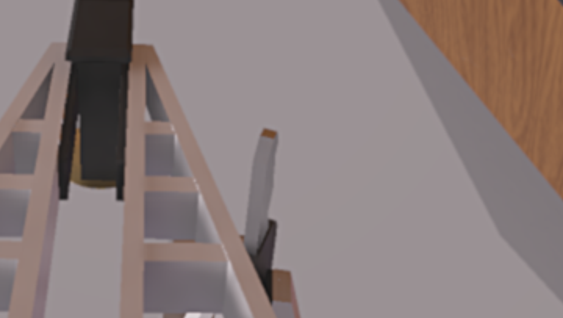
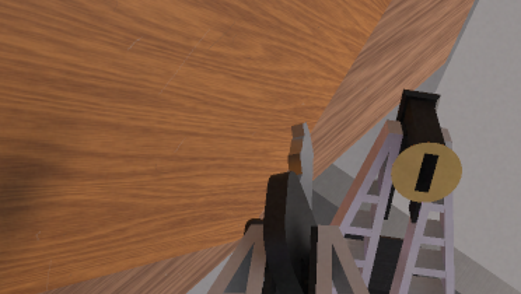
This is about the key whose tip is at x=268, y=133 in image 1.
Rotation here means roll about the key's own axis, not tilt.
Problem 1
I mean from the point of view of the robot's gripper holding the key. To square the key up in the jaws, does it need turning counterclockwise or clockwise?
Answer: clockwise
